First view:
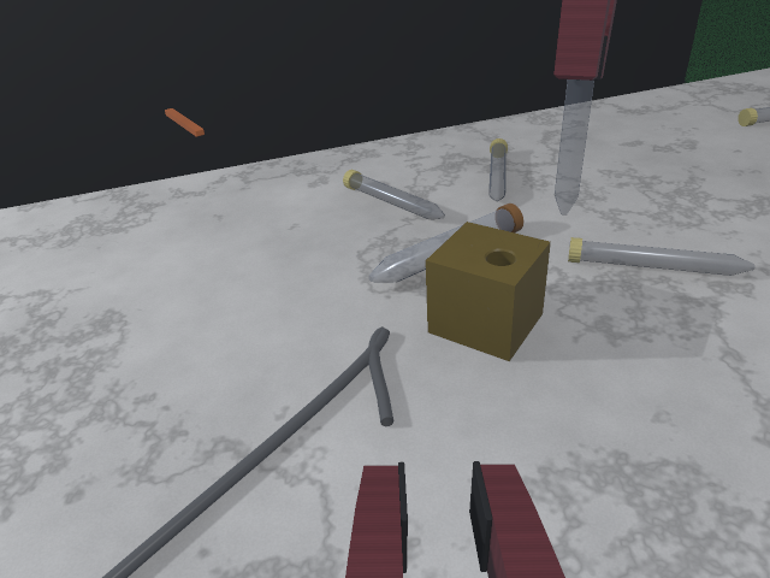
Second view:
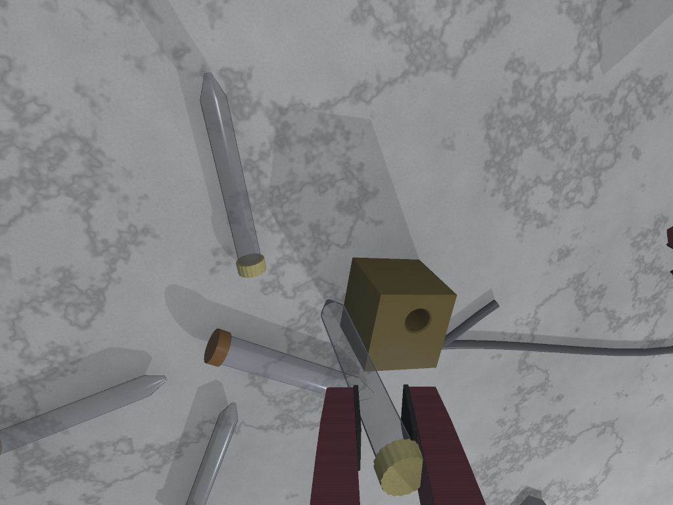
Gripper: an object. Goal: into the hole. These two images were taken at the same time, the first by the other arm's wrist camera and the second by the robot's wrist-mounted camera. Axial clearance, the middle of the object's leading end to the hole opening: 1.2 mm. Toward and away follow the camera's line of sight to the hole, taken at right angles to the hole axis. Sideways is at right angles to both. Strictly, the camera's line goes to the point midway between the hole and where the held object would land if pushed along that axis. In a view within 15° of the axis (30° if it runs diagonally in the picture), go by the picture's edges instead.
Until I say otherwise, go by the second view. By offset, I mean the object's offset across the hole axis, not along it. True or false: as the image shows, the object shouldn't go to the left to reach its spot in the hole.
True
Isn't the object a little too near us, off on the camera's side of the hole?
Yes
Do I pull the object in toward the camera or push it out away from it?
Push it out away from the camera, 35.6 mm.
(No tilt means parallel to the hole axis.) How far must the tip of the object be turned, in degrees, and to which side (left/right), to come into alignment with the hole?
2 degrees, left
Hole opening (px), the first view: (500,257)
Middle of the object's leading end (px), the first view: (563,214)
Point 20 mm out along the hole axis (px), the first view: (503,212)
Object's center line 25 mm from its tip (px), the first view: (570,159)
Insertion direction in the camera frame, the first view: [0.07, 0.82, 0.57]
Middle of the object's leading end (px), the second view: (328,301)
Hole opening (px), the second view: (417,321)
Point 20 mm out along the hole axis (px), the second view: (440,347)
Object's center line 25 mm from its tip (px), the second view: (344,338)
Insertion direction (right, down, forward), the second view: [-0.28, -0.39, 0.87]
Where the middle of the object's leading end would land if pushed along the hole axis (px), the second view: (327,300)
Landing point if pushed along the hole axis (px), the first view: (563,217)
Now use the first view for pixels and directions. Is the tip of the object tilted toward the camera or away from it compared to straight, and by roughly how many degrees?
Toward the camera, 3°
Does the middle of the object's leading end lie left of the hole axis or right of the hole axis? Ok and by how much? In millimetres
23.9 mm right
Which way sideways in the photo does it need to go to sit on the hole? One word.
left
